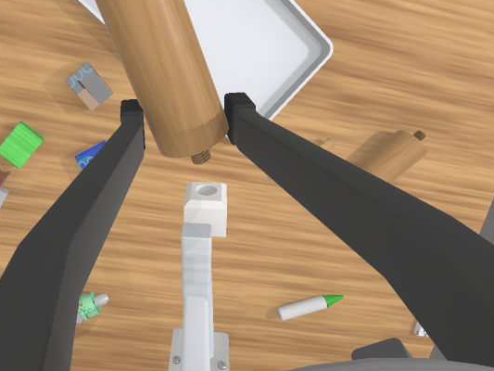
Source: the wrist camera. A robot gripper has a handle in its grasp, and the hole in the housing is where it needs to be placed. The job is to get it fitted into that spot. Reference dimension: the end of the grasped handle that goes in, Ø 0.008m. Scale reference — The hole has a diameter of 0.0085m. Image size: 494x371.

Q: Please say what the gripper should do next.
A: Tilt the handle's tail end 18.8 deg to the right and 4.5 deg away from the viewer, pivoting on its leading end. Move the handle 1.9 mm to the right and 2.2 mm away from the viewer. Then slide it straight in.
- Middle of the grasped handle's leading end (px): x=202, y=159
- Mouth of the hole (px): x=206, y=189
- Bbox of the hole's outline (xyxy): [196, 184, 216, 195]
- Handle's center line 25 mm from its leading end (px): x=180, y=105
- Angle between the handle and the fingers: 89.0 deg
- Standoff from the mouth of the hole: 15.5 mm
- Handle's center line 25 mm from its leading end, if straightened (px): x=202, y=100
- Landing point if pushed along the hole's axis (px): x=201, y=192
